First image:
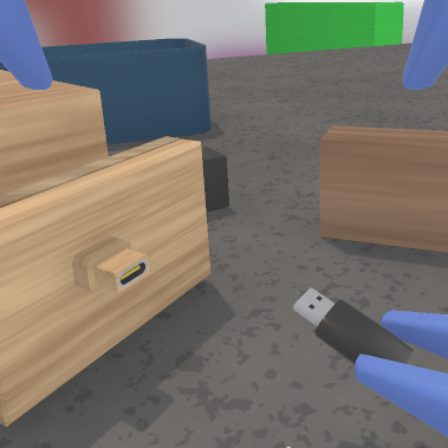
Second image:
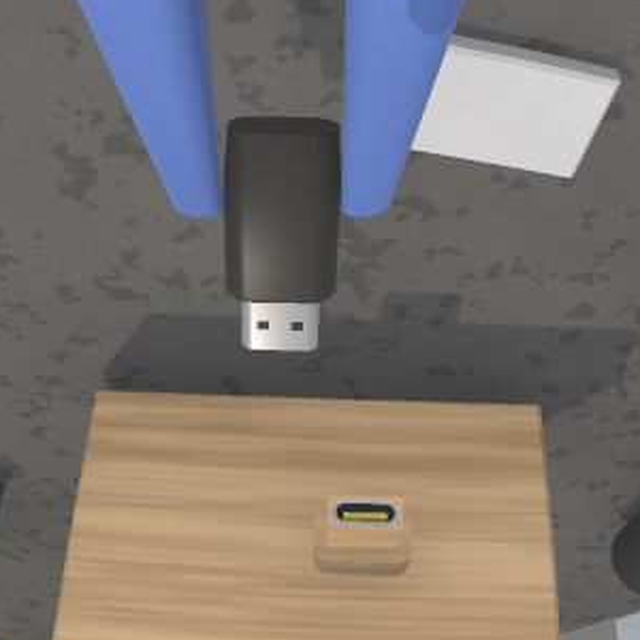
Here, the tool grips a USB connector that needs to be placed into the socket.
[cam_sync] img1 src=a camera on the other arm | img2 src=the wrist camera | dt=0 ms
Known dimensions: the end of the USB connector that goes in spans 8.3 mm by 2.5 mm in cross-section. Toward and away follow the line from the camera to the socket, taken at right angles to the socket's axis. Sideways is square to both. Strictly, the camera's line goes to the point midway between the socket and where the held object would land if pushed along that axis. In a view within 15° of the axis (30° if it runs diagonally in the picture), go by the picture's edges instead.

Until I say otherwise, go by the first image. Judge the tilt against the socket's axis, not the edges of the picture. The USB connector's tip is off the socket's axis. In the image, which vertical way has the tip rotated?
Up
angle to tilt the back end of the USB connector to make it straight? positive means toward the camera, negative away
+13°
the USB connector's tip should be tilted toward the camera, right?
no
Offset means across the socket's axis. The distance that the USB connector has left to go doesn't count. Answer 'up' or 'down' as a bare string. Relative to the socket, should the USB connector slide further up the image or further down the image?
down
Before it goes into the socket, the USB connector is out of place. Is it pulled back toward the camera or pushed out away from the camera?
Pushed out
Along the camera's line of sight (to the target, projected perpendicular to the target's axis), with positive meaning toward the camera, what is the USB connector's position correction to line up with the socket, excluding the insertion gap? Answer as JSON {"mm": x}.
{"mm": 9.2}
